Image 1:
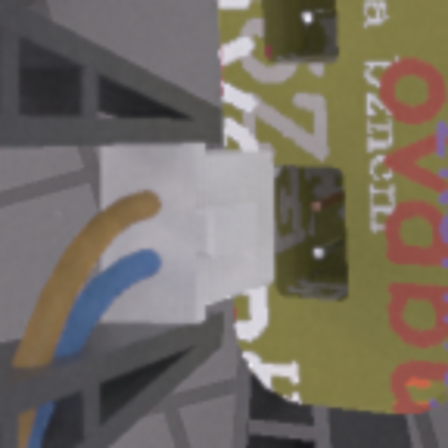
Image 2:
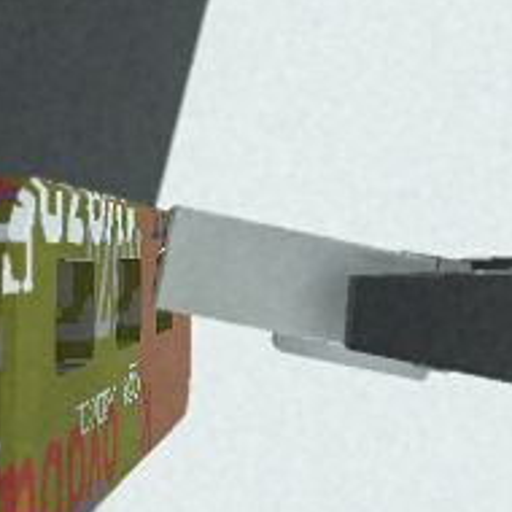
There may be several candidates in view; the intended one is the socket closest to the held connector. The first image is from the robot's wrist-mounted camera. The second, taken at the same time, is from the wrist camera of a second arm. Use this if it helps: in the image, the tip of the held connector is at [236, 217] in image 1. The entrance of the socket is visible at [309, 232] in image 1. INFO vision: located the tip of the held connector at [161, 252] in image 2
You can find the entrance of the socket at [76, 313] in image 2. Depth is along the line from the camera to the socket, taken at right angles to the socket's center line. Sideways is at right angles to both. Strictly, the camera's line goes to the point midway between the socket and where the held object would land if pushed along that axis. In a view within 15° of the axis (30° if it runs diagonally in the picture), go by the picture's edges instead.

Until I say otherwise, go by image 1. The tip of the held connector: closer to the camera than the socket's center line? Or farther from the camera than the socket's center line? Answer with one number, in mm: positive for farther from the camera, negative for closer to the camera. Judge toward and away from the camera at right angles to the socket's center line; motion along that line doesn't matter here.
2.8

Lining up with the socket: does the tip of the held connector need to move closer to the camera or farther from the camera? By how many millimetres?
closer, 2.8 mm

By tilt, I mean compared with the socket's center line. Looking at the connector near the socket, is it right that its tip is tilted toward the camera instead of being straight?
No

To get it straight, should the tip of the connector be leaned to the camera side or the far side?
Lean it 14° to the camera side.

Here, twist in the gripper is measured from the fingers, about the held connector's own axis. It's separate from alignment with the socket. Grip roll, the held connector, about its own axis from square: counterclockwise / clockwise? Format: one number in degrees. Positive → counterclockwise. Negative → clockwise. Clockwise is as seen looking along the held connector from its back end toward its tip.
0
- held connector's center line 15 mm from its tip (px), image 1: [170, 229]
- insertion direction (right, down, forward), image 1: [0.36, -0.14, 0.92]
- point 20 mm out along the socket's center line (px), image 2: [381, 316]
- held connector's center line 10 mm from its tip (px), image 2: [305, 282]
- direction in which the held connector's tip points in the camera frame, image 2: [-0.98, -0.21, -0.05]
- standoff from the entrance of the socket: 5.3 mm
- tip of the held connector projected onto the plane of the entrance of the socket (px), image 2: [83, 252]
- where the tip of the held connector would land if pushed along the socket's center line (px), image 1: [267, 205]

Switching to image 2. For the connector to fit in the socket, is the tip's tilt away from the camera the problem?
No

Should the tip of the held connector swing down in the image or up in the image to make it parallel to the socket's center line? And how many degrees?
down, 11 degrees

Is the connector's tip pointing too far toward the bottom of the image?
No
